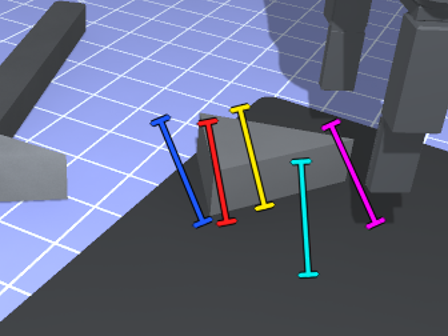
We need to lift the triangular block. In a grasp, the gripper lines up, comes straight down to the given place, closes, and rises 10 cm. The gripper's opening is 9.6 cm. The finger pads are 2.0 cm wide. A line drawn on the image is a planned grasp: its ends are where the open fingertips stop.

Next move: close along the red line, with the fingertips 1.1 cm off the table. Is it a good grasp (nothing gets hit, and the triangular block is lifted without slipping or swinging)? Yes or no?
Yes
